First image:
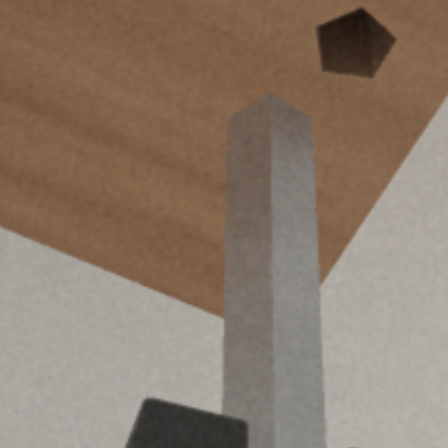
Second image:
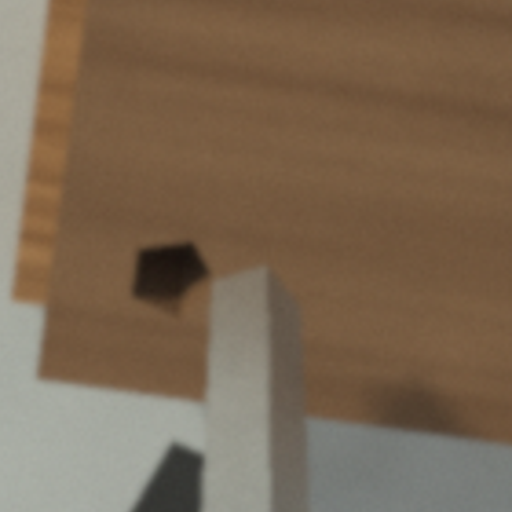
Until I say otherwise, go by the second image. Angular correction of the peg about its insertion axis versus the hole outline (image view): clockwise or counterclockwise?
clockwise
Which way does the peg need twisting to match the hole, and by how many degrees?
Clockwise, 9°
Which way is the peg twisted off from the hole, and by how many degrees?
Counterclockwise, 9°
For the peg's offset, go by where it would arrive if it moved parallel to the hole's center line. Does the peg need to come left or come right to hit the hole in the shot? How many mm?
Left, 6.5 mm
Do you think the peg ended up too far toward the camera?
Yes
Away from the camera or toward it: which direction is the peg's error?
Toward the camera.
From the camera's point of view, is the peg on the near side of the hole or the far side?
The near side.
